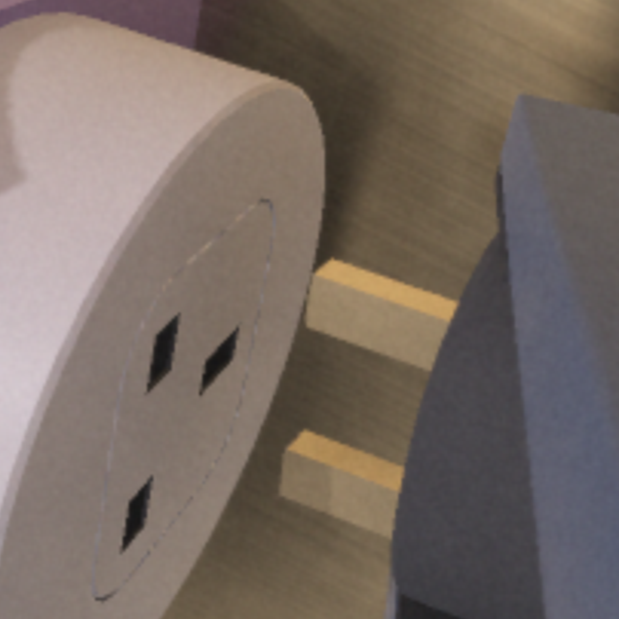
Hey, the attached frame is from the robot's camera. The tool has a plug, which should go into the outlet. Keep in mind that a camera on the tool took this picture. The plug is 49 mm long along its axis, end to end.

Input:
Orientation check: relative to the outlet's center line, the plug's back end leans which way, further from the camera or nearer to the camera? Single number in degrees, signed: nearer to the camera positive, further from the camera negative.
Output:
6
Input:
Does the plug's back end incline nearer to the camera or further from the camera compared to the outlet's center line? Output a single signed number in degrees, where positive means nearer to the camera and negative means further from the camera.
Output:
6
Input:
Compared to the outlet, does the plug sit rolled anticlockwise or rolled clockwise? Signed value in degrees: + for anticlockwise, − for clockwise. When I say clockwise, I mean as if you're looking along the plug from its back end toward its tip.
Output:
0
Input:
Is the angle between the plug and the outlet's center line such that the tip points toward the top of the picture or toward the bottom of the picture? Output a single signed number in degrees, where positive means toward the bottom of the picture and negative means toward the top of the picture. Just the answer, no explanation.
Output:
-1
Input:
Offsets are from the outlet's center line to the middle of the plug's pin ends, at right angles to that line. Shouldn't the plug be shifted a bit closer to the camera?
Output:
No
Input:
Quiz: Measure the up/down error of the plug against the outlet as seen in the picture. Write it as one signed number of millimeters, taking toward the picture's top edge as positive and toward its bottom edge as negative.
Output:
+11 mm
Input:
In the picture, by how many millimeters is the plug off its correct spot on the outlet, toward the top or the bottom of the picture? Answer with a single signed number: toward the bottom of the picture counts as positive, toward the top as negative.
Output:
-11 mm
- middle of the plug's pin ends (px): [340, 339]
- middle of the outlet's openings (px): [190, 391]
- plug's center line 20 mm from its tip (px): [501, 396]
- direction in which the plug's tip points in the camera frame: [-0.94, -0.30, 0.18]
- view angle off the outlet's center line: 73°
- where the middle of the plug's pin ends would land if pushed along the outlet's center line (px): [219, 297]
